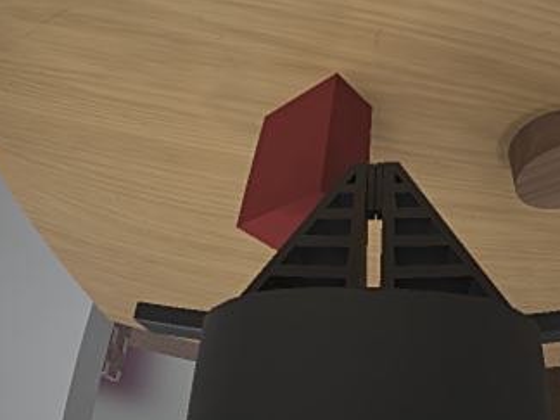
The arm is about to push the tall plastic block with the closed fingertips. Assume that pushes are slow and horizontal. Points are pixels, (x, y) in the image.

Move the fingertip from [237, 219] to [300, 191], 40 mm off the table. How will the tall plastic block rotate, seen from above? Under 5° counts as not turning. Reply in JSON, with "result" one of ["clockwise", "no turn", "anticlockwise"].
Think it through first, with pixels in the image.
In the image, it goes mostly right.
The center of mass is at [308, 163]. Projected to the push's height, it's at [305, 176].
The push's line passes below the center of mass.
Pushing right, below the center of mass, turns it counterclockwise.
Answer: {"result": "anticlockwise"}
